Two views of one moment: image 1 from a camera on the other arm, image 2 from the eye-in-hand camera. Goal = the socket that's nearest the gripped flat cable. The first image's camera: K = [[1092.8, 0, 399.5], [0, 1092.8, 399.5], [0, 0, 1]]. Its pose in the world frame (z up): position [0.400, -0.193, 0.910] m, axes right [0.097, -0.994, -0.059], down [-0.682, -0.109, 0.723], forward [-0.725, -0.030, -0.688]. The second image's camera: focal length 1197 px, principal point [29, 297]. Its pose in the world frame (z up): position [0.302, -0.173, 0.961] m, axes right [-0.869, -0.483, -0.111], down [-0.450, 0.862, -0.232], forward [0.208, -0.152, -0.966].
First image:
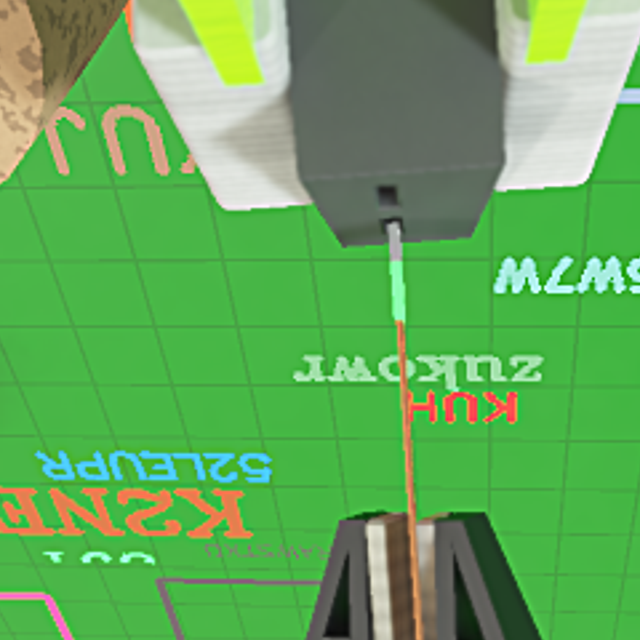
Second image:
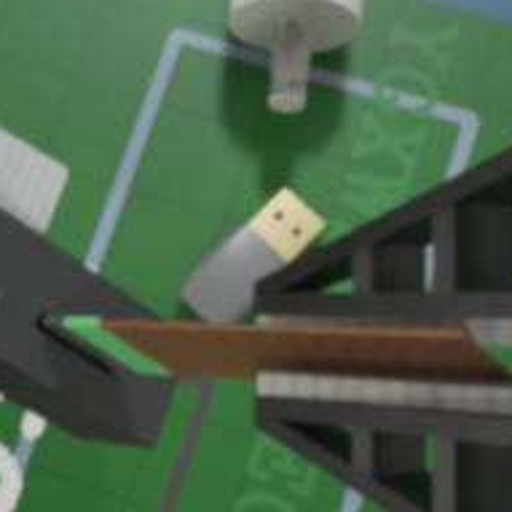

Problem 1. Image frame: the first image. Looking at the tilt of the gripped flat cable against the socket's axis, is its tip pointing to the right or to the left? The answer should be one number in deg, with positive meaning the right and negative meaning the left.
0
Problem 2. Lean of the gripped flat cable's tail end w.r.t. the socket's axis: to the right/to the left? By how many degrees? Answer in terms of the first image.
0 degrees
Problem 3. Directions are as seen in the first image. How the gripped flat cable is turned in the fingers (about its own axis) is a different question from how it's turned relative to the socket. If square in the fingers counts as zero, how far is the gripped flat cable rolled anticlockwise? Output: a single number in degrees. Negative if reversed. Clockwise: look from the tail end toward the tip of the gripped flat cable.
-26
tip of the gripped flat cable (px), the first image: [394, 231]
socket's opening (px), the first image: [392, 226]
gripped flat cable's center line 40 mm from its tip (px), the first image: [417, 591]
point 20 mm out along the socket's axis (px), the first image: [404, 408]
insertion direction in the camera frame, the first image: [-0.07, -1.00, -0.04]
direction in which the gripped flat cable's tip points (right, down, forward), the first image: [-0.06, -1.00, -0.04]
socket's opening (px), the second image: [78, 345]
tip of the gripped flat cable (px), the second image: [82, 344]
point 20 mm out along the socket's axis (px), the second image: [194, 351]
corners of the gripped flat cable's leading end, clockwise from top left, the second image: [45, 316], [120, 363], [118, 371], [42, 324]
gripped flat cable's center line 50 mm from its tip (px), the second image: [433, 363]
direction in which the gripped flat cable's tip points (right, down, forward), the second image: [-0.61, 0.00, 0.79]
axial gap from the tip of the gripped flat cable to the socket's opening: 0 mm
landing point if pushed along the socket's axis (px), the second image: [80, 344]
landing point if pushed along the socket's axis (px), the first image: [394, 226]
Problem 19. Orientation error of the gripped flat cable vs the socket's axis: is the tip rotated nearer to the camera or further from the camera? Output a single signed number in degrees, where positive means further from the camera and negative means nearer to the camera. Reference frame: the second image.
0
